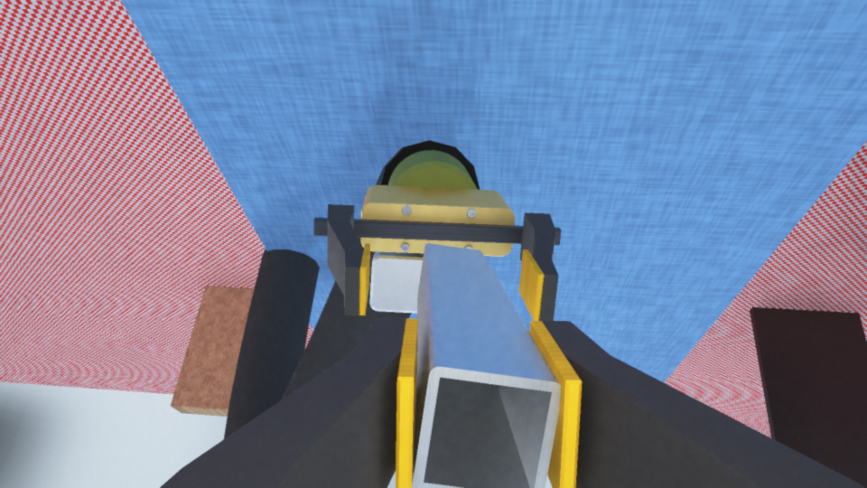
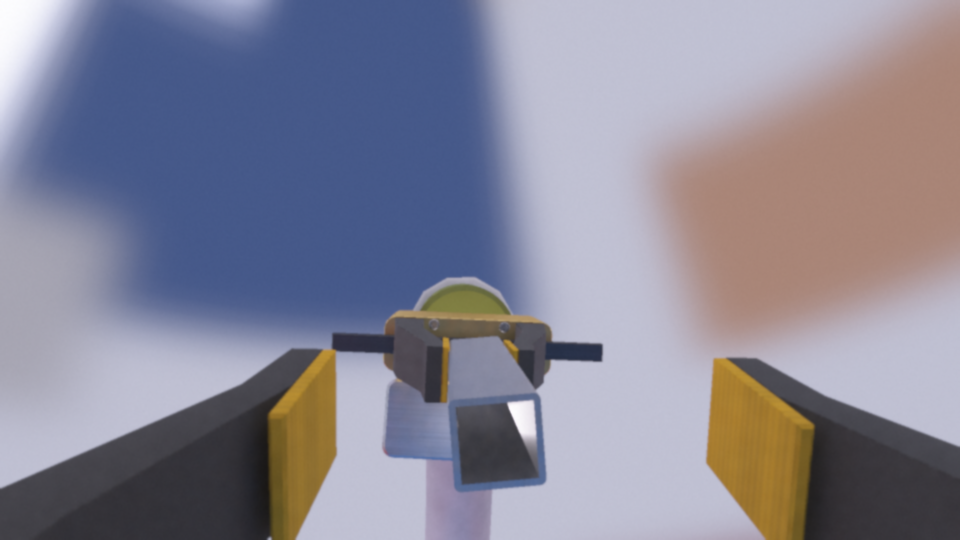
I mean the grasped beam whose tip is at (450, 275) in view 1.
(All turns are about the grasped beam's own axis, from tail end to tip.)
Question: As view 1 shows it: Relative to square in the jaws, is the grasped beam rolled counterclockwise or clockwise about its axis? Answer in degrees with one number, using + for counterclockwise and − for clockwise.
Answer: -7

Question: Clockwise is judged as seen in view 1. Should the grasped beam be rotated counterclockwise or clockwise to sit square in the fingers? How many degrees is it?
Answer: Counterclockwise, 7°

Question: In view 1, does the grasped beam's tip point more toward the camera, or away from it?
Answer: Away
